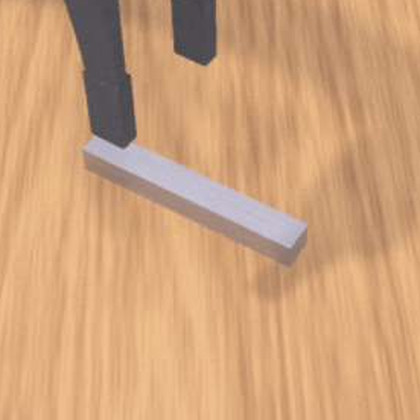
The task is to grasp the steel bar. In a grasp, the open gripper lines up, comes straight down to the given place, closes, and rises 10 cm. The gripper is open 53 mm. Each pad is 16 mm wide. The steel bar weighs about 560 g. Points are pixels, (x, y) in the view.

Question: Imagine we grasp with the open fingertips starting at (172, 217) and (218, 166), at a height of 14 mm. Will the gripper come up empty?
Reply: No
